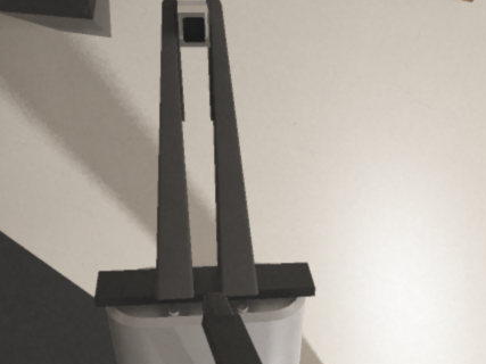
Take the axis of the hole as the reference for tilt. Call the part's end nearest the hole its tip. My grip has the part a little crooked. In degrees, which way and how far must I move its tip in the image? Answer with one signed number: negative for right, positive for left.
-9°
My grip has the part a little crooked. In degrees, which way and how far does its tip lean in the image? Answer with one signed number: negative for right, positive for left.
9°
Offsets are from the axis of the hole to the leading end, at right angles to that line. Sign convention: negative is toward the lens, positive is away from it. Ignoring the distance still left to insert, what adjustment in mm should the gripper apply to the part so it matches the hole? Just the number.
-69.3
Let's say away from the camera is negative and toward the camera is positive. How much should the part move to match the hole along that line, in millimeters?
+69.3 mm
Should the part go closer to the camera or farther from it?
Closer
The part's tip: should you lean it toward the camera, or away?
toward
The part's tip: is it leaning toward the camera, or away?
away
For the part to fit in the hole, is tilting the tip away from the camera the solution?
No
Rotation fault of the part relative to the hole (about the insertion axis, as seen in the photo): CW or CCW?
CW
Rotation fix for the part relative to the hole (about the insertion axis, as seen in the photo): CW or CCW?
CCW
